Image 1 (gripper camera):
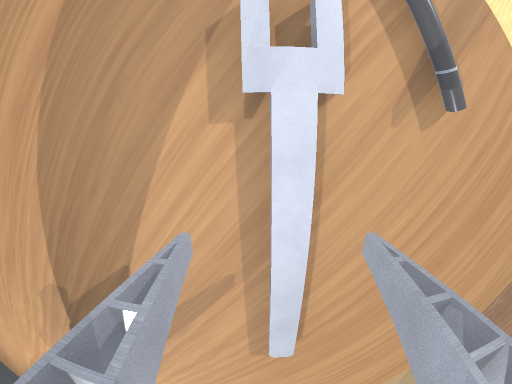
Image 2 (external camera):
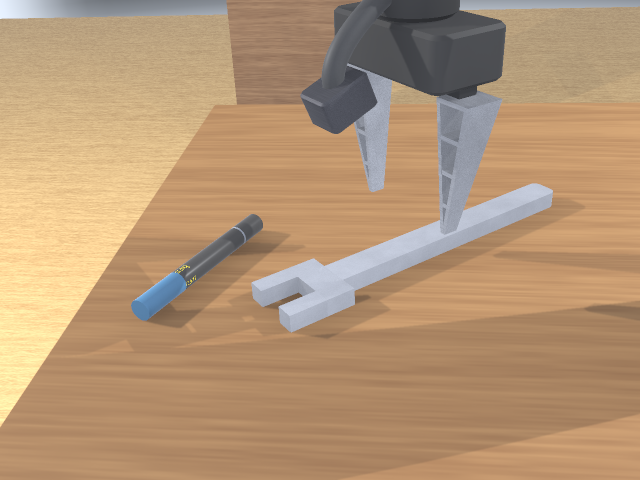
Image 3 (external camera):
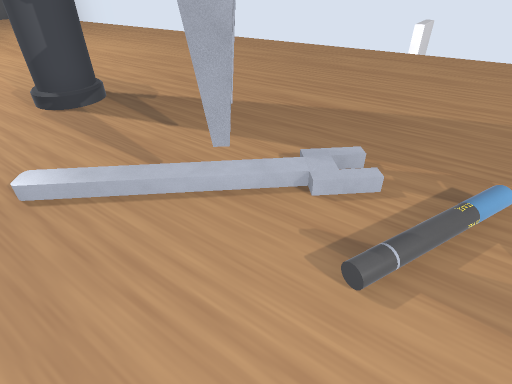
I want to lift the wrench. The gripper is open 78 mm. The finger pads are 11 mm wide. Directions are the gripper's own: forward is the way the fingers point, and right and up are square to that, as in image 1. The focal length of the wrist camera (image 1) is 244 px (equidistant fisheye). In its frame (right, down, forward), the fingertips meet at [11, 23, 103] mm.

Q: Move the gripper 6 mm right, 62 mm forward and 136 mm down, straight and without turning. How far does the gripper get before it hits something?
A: About 117 mm
